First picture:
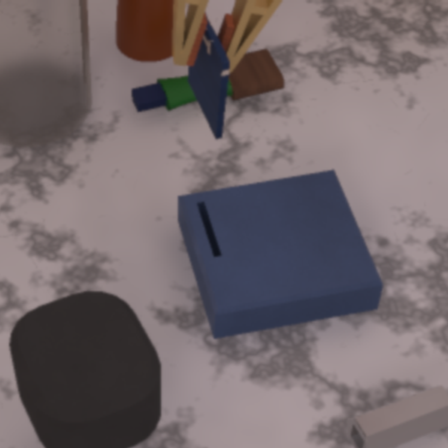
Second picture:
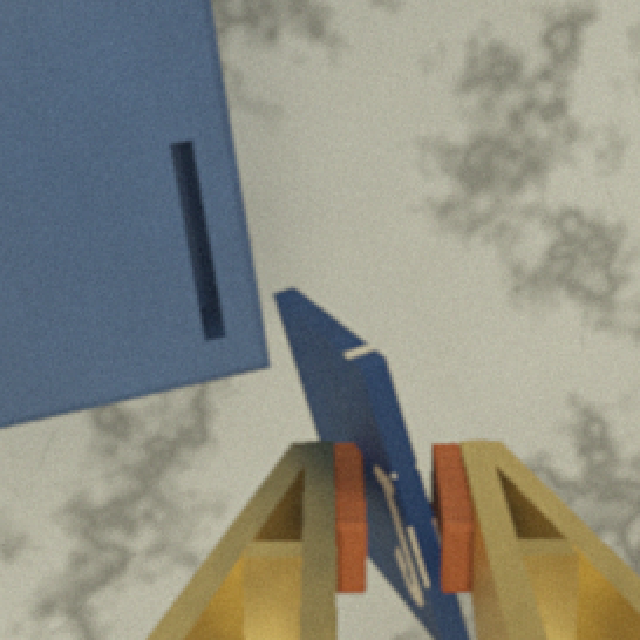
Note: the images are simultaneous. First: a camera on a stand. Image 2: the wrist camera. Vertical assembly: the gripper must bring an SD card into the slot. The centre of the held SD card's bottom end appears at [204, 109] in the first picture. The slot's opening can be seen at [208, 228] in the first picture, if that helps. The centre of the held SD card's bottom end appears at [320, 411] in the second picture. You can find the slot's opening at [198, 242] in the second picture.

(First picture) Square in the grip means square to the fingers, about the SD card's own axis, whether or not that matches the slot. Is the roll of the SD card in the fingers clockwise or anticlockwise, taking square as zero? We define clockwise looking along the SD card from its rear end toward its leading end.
anticlockwise
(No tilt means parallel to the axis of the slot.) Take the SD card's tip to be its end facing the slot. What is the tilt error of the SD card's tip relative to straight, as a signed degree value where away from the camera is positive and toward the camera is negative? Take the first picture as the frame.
+6°
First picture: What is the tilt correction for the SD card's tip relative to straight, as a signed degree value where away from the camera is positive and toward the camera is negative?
-6°
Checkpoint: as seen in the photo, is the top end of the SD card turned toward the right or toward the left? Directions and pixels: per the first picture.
right
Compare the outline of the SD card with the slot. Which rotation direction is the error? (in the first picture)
Counterclockwise
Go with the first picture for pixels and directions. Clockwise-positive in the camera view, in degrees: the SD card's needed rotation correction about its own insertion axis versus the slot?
7°
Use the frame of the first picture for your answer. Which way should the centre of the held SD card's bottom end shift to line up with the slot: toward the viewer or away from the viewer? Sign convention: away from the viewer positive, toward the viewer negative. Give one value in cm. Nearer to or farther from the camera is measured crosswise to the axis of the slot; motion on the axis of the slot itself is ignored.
-0.32
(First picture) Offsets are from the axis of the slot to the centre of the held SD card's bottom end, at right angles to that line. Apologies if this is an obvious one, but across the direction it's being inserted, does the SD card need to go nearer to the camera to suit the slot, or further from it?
nearer
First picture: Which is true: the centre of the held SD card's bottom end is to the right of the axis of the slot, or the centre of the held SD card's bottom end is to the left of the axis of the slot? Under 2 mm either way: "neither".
left
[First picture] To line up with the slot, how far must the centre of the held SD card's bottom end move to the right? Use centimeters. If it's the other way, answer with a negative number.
0.26
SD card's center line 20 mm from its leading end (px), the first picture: [208, 61]
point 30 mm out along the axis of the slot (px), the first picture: [211, 164]
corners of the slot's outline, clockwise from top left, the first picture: [196, 202], [204, 201], [221, 255], [213, 257]
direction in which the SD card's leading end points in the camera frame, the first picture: [0.00, 0.48, 0.88]
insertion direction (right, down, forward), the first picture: [0.03, 0.58, 0.82]
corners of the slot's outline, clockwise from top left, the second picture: [169, 143], [192, 139], [226, 337], [204, 341]
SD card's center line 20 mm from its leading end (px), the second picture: [376, 468]
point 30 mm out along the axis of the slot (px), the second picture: [251, 315]
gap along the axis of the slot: 4.95 cm
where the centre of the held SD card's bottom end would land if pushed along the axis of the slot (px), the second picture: [217, 270]
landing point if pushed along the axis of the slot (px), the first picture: [201, 221]
